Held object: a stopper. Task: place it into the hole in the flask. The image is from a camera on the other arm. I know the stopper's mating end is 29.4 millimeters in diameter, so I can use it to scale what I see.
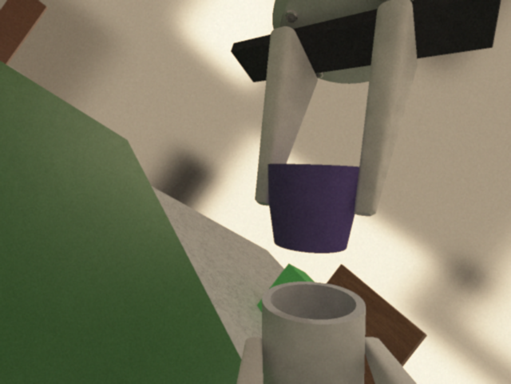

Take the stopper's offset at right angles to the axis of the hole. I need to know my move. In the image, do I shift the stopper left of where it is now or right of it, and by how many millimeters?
Right of it, 1.1 mm

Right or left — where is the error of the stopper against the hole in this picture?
Left

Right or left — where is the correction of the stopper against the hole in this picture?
Right

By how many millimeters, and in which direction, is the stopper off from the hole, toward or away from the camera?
2.5 mm toward the camera

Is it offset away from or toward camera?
Toward

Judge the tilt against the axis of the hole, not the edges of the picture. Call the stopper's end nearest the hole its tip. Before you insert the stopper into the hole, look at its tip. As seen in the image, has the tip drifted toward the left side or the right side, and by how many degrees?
The left side, 2 degrees
